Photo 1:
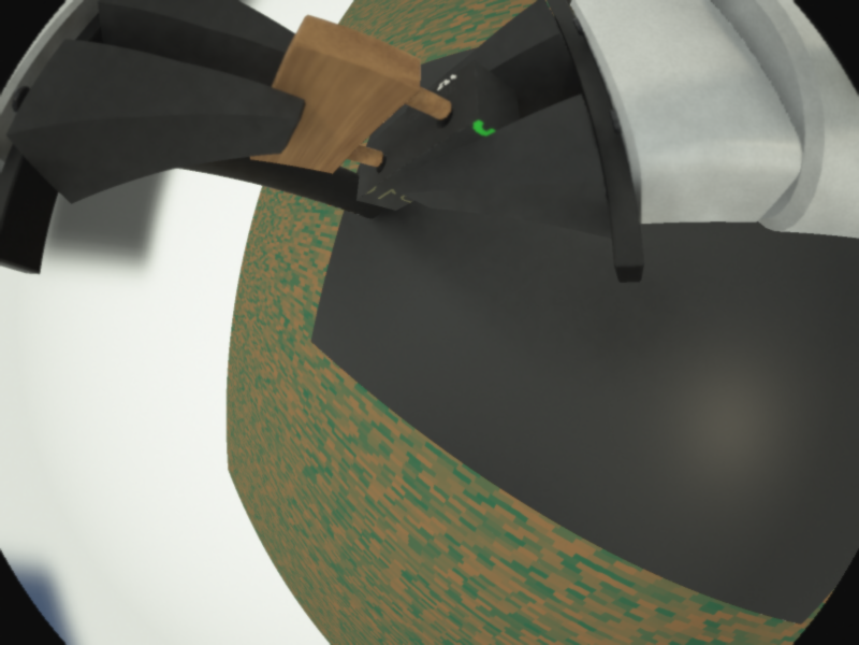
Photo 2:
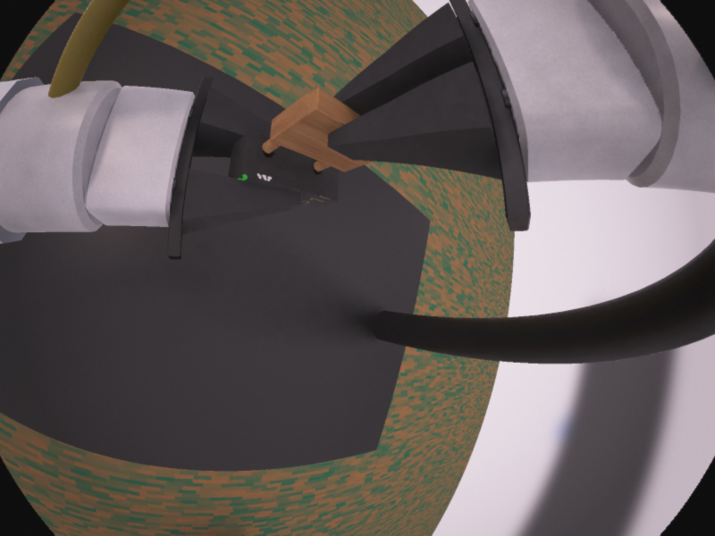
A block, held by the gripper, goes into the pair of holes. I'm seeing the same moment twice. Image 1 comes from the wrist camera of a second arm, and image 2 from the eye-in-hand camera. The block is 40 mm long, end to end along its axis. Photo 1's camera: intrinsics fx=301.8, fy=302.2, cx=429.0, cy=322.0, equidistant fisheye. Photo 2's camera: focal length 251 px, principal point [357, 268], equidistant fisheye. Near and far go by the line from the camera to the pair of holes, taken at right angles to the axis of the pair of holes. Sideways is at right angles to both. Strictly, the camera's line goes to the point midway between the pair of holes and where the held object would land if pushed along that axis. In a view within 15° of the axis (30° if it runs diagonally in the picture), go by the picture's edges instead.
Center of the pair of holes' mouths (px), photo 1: [408, 142]
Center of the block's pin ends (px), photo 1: [408, 137]
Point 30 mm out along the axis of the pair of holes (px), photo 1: [311, 109]
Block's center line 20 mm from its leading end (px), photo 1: [344, 115]
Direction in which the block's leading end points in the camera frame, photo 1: [0.78, -0.01, 0.63]
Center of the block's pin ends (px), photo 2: [293, 158]
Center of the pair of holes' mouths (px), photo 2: [295, 160]
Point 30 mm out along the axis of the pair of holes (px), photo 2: [340, 139]
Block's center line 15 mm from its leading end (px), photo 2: [314, 146]
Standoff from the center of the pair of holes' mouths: 1.7 mm
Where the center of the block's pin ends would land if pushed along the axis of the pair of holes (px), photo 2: [291, 159]
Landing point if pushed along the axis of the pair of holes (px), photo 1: [413, 139]
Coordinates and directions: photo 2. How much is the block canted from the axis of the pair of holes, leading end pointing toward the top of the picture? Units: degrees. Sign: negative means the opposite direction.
-2
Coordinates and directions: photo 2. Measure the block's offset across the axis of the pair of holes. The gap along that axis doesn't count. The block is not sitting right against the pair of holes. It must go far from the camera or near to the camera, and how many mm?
Far from the camera, by 1.8 mm.
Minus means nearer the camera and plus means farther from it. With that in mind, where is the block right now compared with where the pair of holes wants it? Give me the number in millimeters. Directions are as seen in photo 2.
-1.8 mm
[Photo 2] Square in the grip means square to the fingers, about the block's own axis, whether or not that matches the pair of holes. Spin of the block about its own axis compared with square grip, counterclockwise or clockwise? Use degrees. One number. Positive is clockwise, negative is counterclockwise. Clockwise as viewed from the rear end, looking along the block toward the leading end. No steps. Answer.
0
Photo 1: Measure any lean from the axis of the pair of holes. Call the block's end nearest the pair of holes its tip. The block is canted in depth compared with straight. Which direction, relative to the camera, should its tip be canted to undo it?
Toward the camera
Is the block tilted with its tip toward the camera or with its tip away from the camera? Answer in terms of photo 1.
It's tilted 2° with its tip away from the camera.
